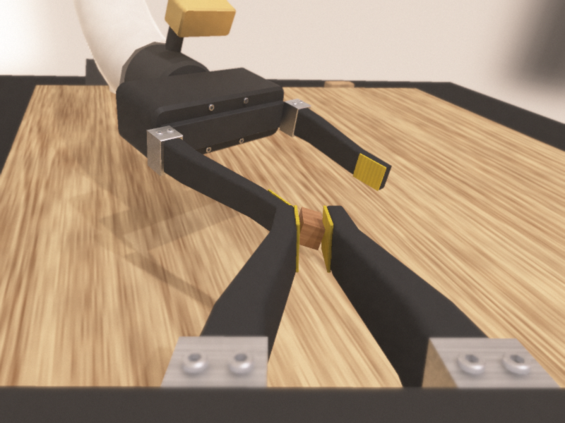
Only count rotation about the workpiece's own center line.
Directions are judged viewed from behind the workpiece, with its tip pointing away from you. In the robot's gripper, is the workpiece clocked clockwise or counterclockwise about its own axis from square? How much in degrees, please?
Clockwise, 17 deg
